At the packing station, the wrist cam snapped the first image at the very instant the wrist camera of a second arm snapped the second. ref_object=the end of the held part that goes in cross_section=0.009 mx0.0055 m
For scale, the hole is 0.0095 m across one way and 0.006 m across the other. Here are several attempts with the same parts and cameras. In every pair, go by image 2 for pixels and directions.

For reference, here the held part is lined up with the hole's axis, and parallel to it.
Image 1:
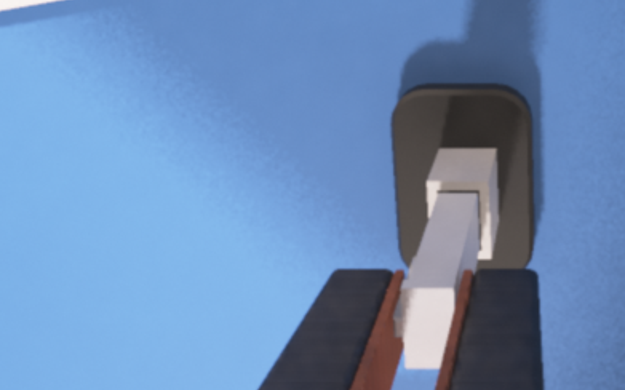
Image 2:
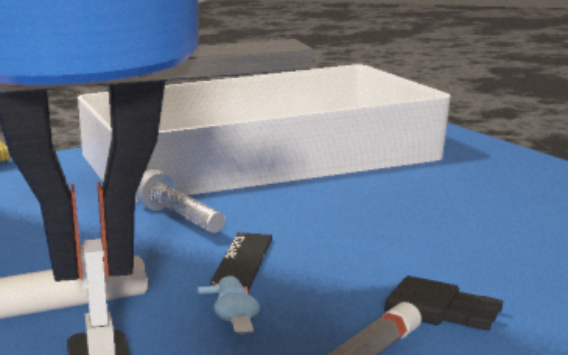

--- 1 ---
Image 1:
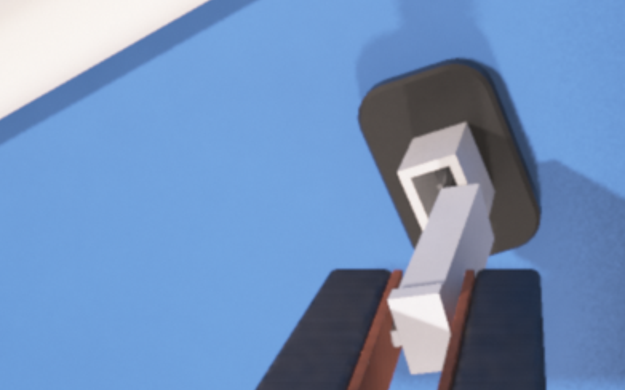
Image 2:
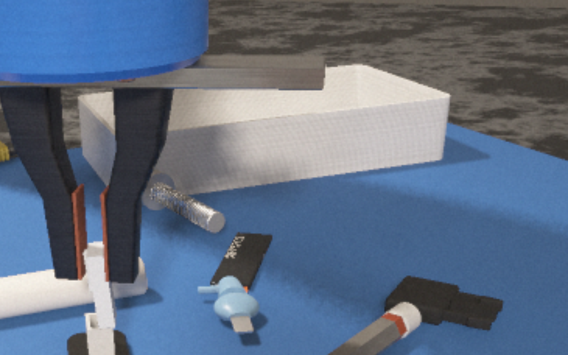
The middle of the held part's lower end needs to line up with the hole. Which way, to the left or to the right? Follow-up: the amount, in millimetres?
left, 3.1 mm

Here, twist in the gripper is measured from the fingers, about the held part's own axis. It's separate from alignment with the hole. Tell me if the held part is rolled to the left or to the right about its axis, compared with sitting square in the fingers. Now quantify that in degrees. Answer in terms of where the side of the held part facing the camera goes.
right, 11°

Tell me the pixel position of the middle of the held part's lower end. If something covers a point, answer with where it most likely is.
[108, 321]

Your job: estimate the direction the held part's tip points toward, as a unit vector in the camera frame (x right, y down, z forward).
[0.12, 0.85, 0.51]
